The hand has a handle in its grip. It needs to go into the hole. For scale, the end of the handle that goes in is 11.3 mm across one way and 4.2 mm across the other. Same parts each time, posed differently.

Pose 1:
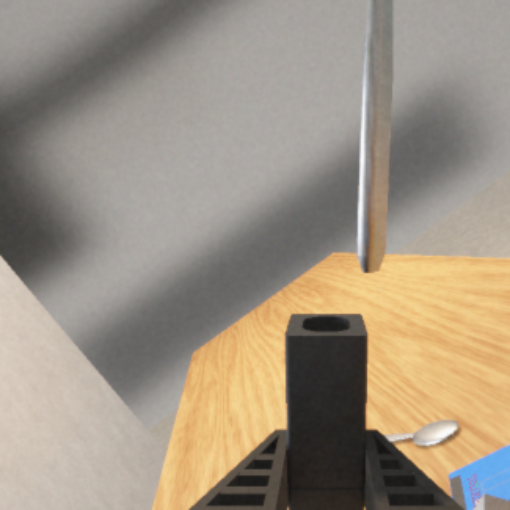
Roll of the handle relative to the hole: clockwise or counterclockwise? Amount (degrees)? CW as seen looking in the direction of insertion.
25° clockwise
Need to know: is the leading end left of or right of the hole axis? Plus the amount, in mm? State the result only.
10.4 mm right
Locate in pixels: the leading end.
(370, 271)

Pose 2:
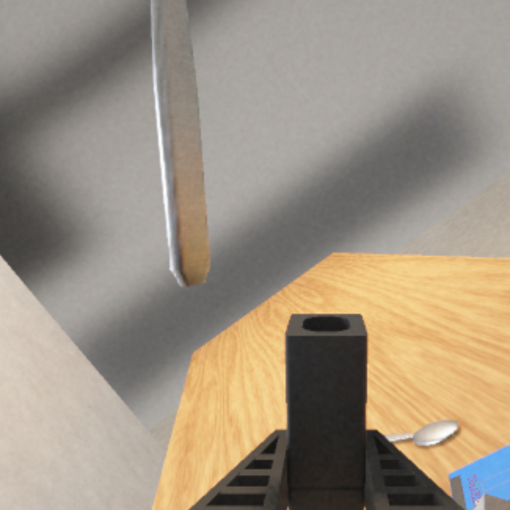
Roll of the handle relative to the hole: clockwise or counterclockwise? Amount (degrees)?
29° clockwise
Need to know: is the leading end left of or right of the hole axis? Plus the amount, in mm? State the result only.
30.8 mm left
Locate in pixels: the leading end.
(192, 284)

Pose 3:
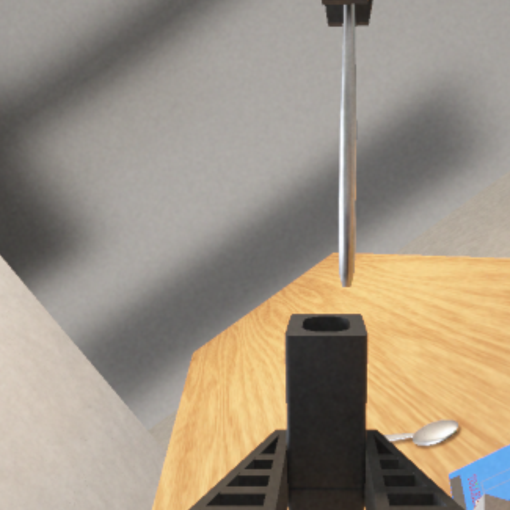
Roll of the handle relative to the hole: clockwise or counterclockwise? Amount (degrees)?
5° clockwise
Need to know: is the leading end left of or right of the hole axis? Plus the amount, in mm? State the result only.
5.3 mm right
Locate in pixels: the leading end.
(346, 285)

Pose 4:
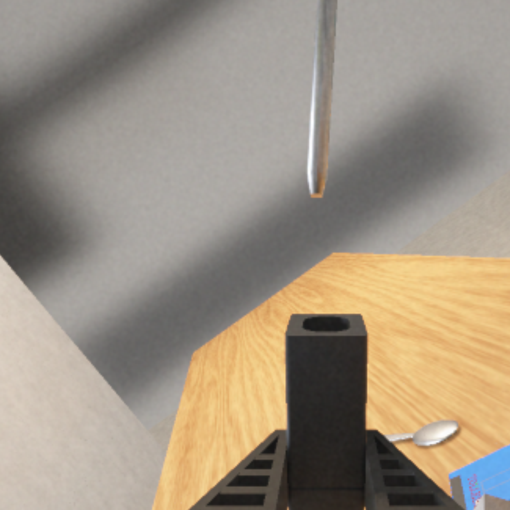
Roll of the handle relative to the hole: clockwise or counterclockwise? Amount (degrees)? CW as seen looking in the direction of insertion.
0°
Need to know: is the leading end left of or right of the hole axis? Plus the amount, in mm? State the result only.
2.2 mm left
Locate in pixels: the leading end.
(316, 195)

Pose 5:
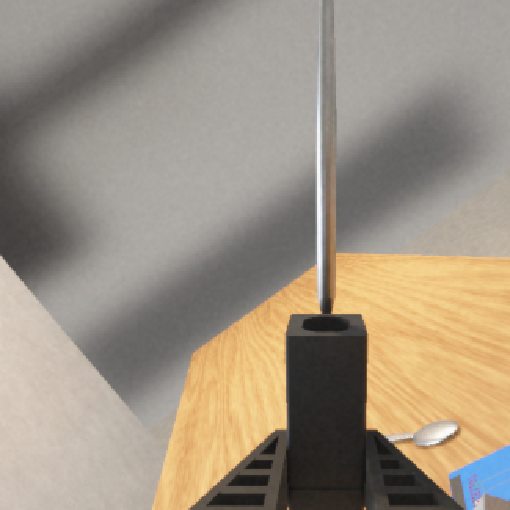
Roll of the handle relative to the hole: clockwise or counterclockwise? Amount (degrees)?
0°
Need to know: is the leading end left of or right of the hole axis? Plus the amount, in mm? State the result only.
0.0 mm
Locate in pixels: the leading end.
(326, 311)

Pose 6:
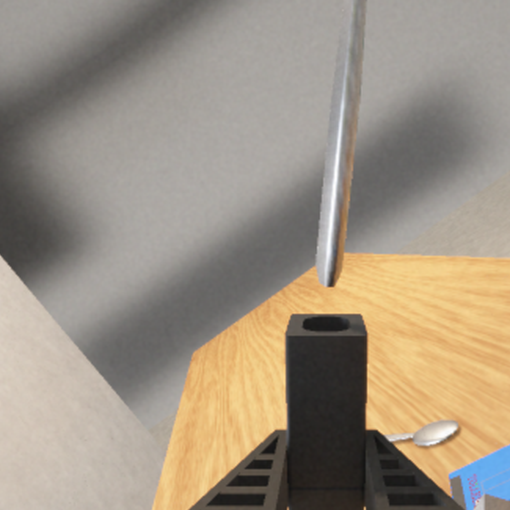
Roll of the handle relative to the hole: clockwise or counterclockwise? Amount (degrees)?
18° counterclockwise
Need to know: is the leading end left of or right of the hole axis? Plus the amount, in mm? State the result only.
0.1 mm right
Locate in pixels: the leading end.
(326, 284)

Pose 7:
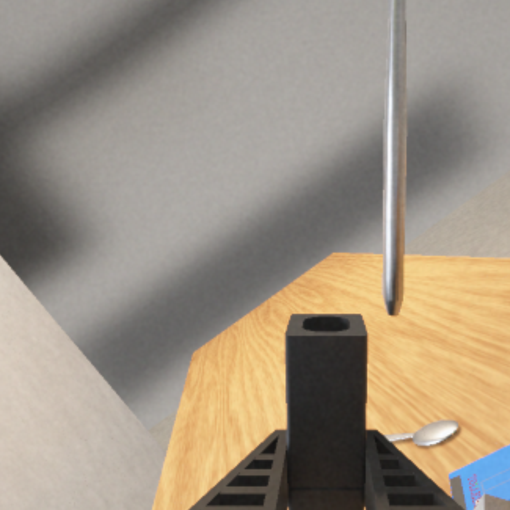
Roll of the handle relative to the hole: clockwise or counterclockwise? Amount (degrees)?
0°
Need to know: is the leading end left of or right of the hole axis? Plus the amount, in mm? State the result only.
15.5 mm right
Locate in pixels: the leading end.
(392, 313)

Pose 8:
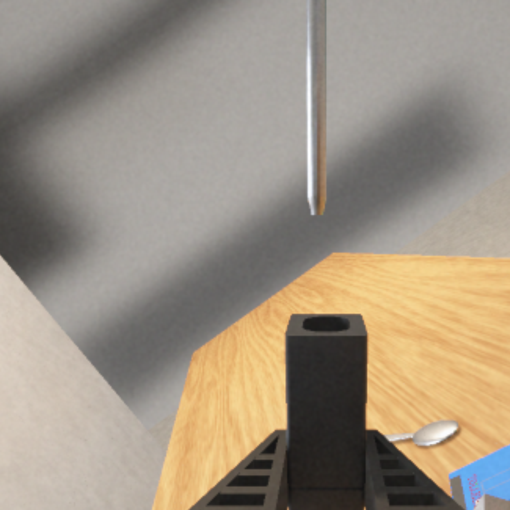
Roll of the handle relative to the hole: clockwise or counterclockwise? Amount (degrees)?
0°
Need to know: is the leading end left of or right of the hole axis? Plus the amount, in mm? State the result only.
2.0 mm left
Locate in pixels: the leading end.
(317, 214)
